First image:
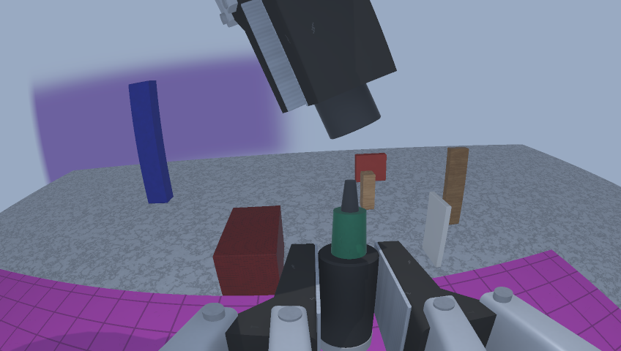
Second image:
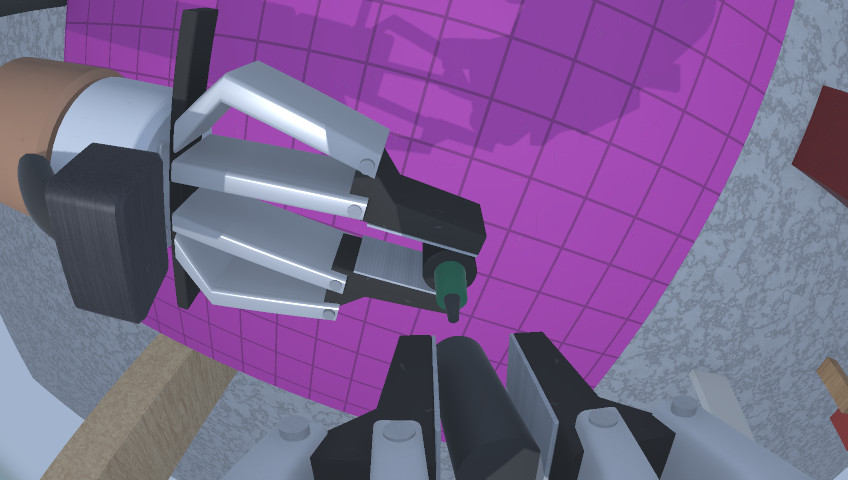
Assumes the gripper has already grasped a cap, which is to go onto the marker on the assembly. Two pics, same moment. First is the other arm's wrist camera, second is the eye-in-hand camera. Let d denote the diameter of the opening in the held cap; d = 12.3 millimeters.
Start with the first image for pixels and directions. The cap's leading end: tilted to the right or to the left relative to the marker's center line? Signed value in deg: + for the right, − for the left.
+24
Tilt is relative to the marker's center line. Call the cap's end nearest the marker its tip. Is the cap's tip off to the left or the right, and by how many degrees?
The right, 24°
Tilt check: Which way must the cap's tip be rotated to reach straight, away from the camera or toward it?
The tip must be rotated 6° toward the camera.
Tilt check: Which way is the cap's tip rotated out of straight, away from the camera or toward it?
The tip is rotated 6° away from the camera.
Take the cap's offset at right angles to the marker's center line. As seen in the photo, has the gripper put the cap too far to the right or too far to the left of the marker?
It has put it too far to the right.
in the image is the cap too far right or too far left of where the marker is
too far right
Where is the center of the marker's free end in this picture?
(350, 180)
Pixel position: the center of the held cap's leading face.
(355, 128)
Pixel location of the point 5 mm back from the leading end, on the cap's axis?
(348, 112)
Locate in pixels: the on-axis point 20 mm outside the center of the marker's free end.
(350, 109)
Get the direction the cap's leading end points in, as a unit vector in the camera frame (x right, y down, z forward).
[0.42, 0.89, 0.16]
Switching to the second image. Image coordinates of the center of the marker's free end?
(453, 319)
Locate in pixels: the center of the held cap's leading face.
(456, 361)
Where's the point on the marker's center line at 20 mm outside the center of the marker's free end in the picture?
(457, 372)
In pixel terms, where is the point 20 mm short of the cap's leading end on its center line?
(471, 399)
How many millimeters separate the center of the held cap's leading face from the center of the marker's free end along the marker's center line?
15 mm
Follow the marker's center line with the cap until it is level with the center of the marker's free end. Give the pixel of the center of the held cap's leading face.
(453, 323)
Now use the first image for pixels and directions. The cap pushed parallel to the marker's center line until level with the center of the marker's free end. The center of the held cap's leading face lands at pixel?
(355, 180)
